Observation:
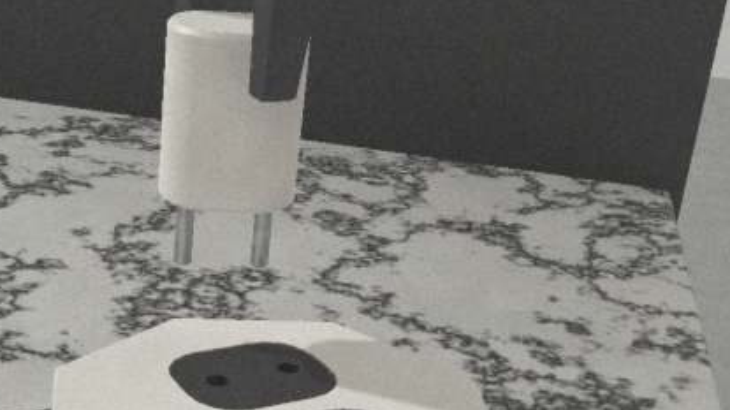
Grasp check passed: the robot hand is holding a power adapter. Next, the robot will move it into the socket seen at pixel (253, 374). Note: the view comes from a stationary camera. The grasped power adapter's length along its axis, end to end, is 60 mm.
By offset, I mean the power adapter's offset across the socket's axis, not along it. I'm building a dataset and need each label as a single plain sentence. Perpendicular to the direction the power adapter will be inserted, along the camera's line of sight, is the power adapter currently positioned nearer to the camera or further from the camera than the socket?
It is positioned further from the camera.

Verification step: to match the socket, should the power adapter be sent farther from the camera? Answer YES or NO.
NO

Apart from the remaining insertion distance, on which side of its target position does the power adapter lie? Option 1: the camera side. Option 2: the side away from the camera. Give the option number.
2

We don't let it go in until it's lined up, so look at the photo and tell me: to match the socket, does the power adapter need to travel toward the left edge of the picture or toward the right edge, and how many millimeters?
Toward the right edge, 10 mm

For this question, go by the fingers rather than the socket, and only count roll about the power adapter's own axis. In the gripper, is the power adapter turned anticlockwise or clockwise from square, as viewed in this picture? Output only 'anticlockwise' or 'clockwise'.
clockwise

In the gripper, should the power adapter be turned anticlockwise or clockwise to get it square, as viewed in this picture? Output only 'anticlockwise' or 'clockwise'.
anticlockwise

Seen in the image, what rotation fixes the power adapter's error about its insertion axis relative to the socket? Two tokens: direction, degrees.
anticlockwise 22.4
